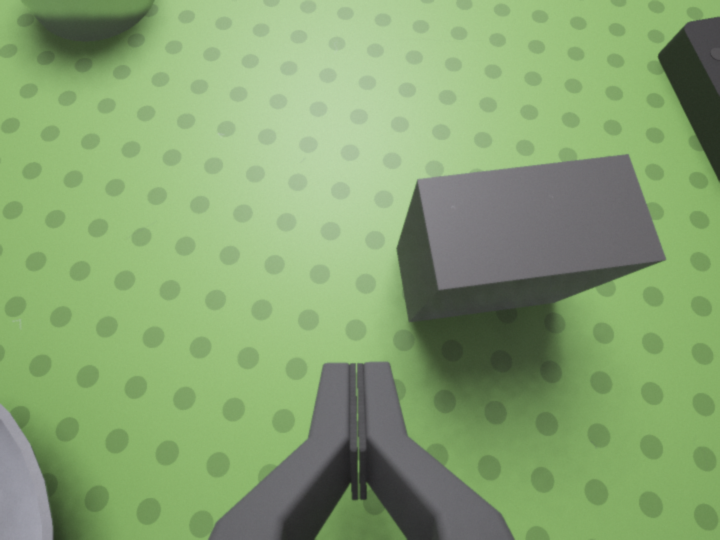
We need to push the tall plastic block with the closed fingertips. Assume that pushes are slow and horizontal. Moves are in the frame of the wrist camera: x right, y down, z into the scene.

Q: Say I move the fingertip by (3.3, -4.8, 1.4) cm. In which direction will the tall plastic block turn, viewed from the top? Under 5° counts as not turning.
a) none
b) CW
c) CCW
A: b

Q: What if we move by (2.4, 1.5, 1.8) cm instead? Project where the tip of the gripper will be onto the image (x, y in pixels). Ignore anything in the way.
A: (425, 413)

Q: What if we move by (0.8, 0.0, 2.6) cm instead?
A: (379, 365)

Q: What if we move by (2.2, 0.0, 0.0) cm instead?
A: (427, 385)

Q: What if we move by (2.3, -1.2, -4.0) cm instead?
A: (470, 385)

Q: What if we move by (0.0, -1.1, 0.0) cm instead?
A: (356, 349)

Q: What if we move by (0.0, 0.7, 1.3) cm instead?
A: (357, 395)

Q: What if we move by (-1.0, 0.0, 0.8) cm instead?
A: (327, 378)
